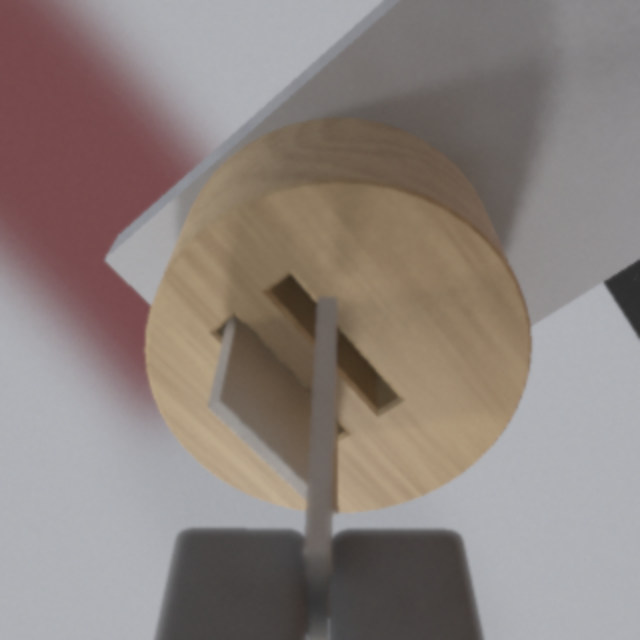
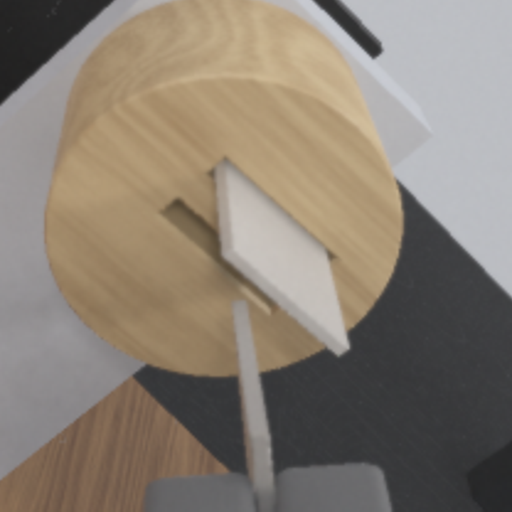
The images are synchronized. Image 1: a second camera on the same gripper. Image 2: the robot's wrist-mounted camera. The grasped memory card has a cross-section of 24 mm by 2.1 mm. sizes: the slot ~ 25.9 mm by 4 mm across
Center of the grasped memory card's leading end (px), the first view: x=327, y=372
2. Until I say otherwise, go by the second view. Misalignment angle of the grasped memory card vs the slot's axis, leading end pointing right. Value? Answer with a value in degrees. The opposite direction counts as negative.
-1.3
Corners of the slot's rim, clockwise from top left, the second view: x=159, y=215, x=177, y=200, x=288, y=297, x=270, y=311
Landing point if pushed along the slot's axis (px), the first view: x=327, y=303
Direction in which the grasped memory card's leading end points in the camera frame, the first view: [0.05, -0.78, 0.62]
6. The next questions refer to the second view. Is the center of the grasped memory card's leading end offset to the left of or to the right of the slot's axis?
Right
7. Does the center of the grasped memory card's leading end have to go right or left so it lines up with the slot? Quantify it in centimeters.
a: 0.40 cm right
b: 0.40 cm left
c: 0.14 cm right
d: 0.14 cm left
d
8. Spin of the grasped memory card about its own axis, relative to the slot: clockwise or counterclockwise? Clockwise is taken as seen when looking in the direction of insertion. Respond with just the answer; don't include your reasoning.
Clockwise
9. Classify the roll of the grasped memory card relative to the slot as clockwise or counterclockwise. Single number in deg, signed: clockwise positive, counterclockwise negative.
+38.7
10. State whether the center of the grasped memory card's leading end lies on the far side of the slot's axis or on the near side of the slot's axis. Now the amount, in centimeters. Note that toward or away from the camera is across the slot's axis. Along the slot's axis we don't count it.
0.71 cm to the far side
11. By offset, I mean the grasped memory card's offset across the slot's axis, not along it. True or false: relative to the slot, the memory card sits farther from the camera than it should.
True
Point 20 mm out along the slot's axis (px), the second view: x=233, y=350
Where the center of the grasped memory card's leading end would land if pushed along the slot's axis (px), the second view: x=237, y=292
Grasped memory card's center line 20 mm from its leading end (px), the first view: x=321, y=510
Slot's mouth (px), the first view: x=337, y=347
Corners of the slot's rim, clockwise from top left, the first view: x=268, y=291, x=290, y=275, x=400, y=399, x=378, y=412
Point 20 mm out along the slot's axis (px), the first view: x=338, y=427
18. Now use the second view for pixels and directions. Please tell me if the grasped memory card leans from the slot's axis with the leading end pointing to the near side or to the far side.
Far side
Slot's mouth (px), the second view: x=225, y=257
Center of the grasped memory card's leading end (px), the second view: x=246, y=380
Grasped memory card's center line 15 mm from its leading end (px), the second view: x=255, y=444
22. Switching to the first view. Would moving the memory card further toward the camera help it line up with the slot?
No
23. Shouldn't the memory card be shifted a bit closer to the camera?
No
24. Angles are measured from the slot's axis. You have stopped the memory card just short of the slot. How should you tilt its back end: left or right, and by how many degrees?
Right, 1.6°
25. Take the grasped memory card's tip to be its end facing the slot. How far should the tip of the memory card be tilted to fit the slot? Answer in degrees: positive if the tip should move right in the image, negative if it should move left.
-1.6°
